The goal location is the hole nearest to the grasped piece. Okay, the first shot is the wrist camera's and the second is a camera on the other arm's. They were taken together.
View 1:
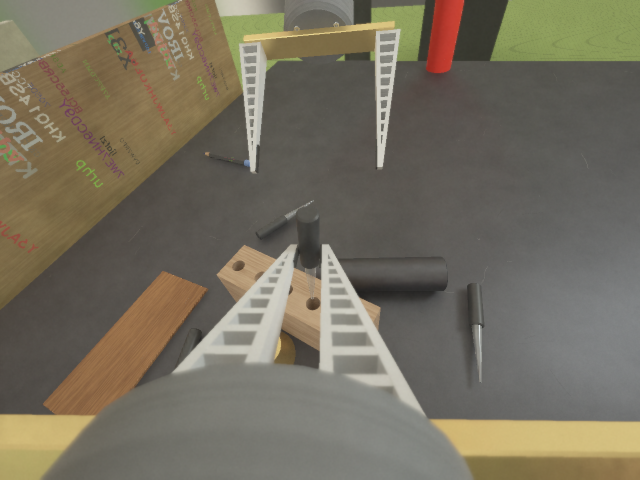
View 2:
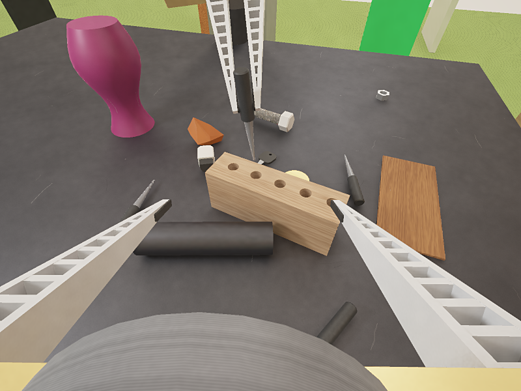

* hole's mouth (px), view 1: (313, 303)
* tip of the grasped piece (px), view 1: (312, 298)
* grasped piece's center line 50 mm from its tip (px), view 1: (309, 257)
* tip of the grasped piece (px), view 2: (254, 159)
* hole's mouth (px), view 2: (256, 174)
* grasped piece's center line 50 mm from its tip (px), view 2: (247, 114)
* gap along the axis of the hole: 16.1 mm
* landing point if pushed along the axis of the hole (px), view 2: (254, 172)
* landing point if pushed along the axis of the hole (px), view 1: (315, 308)
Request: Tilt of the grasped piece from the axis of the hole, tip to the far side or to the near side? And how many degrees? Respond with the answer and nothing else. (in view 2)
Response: far side, 1°
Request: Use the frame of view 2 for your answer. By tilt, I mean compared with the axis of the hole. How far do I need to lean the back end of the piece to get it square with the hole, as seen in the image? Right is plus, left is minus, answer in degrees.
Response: 6°
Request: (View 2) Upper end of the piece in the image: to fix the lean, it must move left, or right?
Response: right
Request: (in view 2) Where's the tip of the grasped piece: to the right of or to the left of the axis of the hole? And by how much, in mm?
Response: left, 1.8 mm
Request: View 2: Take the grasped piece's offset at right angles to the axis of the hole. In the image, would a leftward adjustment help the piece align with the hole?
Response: No
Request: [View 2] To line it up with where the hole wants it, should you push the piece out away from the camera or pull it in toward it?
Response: Pull in
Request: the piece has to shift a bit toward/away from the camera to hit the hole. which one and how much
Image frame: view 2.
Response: toward, 4.3 mm
